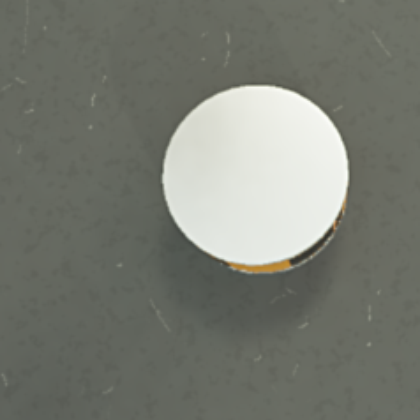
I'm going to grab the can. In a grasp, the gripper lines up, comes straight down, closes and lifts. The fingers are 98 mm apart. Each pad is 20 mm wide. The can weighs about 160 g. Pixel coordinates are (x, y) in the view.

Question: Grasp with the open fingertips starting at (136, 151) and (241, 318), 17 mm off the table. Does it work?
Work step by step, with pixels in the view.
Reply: Way in: clear.
The fingers overlap it by 18 mm from their tips.
They meet a corner or a slope.
That's too steep for friction to hold.
Answer: No
